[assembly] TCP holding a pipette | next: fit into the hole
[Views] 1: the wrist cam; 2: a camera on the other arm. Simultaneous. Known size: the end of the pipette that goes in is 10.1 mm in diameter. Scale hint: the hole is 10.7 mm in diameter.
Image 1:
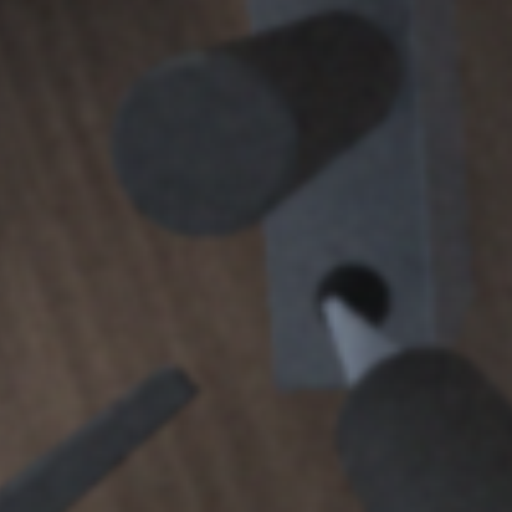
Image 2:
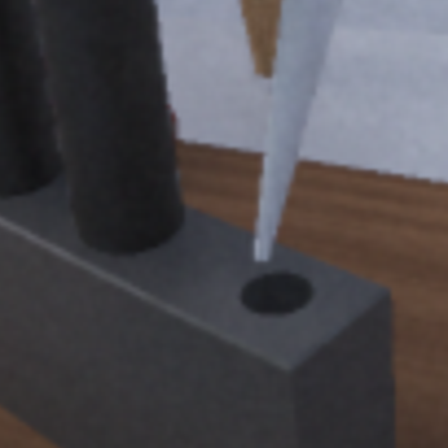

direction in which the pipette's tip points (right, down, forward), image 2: [-0.21, 0.94, 0.28]
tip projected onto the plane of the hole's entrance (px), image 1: [341, 295]
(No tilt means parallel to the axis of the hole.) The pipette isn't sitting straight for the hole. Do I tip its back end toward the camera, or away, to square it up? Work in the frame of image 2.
Toward
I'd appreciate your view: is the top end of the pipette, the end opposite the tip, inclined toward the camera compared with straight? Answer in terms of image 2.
No
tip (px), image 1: [332, 306]
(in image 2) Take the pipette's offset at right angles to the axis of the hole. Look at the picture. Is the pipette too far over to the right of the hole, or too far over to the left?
left
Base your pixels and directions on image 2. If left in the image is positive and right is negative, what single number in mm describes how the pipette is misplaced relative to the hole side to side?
+1.7 mm
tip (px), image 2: [261, 258]
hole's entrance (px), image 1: [353, 300]
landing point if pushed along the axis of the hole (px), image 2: [265, 297]
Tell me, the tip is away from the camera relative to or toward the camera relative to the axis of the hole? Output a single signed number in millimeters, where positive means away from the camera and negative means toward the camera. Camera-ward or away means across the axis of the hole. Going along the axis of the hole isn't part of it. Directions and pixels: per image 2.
-0.6
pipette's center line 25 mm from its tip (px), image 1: [368, 356]
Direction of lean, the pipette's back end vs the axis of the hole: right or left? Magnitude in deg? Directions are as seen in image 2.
16 degrees right
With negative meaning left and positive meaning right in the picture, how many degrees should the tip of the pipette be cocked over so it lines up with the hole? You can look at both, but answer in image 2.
16°
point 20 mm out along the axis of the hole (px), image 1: [327, 335]
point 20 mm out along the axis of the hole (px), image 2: [264, 172]
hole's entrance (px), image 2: [277, 293]
